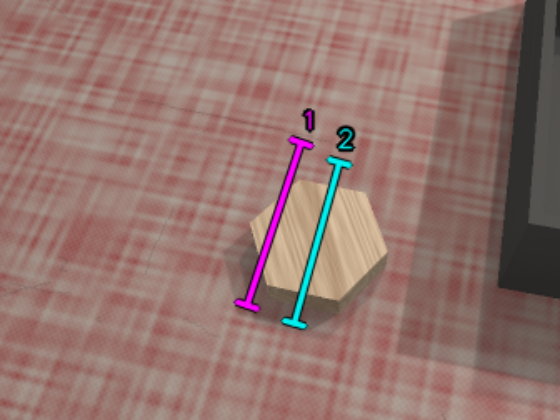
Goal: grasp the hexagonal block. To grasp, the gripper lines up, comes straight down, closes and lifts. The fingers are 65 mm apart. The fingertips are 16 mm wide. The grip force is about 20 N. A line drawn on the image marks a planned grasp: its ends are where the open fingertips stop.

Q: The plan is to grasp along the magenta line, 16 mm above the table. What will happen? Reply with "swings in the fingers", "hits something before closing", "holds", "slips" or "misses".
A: misses
